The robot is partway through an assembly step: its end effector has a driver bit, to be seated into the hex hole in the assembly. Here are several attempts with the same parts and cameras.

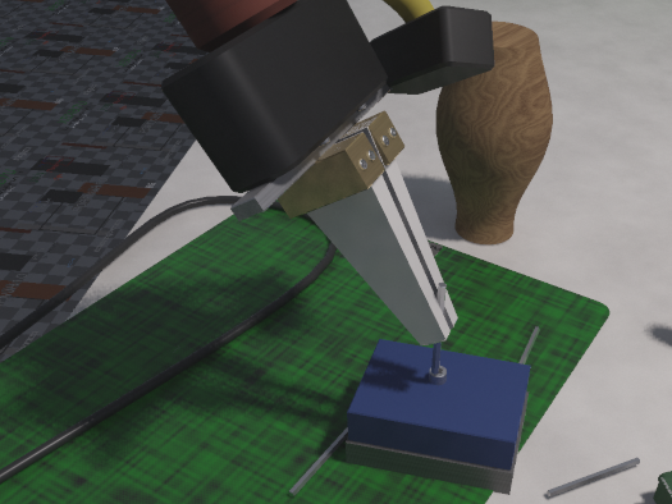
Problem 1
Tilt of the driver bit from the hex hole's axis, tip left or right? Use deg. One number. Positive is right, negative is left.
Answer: -1
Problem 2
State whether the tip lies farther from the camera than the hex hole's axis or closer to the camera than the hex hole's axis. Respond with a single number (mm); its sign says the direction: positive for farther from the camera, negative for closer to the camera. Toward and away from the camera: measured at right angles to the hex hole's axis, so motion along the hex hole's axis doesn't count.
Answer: -2.7
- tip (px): (435, 371)

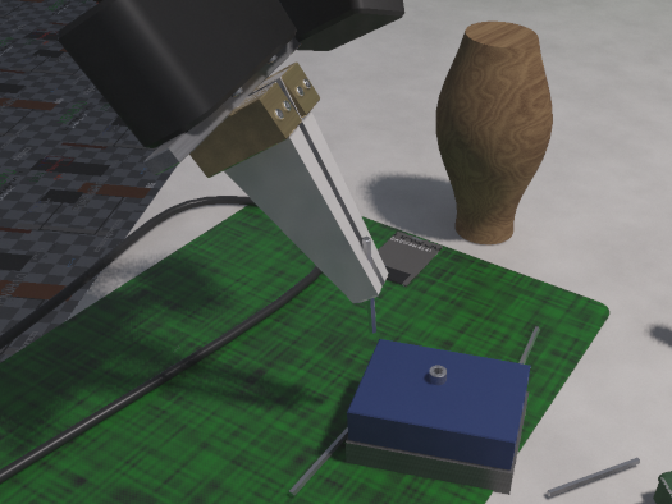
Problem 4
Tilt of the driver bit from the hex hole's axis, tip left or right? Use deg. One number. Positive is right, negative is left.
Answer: 2
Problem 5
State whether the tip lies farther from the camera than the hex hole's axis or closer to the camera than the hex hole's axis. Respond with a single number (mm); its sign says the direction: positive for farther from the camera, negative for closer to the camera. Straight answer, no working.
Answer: 11.2
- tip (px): (372, 331)

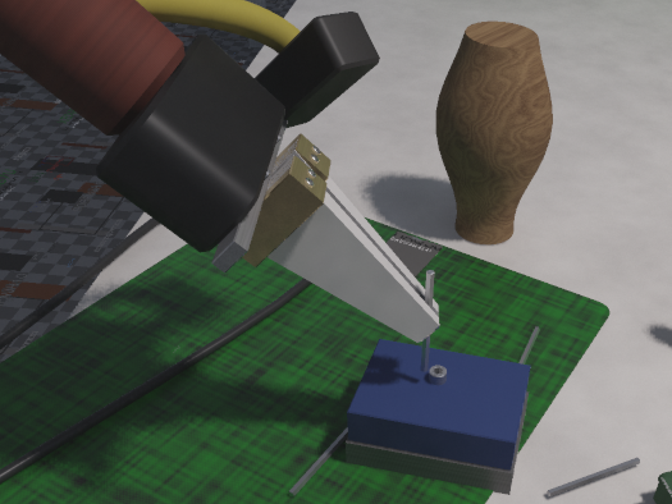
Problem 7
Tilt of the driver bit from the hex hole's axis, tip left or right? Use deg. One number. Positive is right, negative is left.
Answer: -1
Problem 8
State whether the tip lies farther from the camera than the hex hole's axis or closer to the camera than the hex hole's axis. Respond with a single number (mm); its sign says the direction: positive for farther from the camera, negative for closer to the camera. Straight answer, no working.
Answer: -3.0
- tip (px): (424, 370)

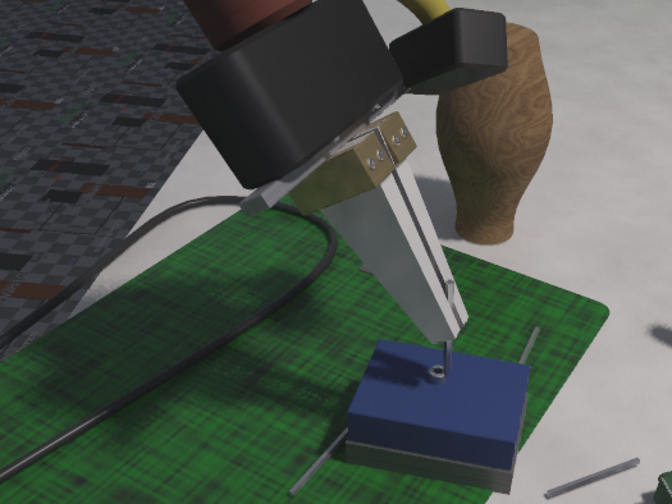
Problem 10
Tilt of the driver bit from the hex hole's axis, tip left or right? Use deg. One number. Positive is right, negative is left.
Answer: 1
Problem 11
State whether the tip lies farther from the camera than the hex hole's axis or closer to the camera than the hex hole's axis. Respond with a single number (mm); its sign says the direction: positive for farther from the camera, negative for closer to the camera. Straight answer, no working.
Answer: -1.0
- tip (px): (447, 372)

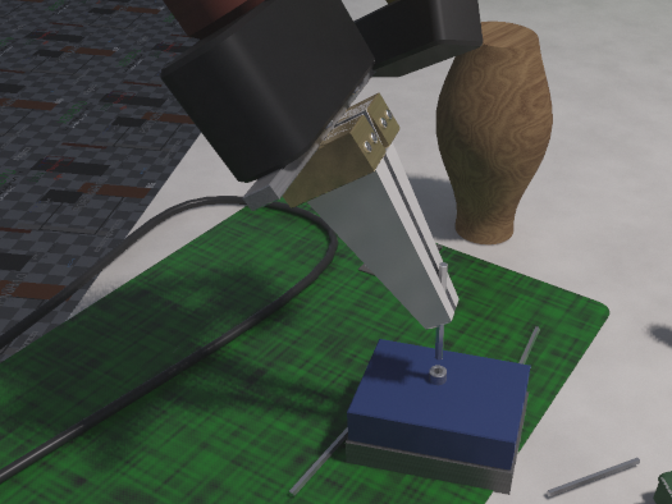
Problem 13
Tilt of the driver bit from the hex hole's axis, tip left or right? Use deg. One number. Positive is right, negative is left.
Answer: 0
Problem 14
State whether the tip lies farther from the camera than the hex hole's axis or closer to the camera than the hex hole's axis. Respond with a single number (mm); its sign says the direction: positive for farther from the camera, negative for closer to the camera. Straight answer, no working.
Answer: 0.0
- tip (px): (438, 357)
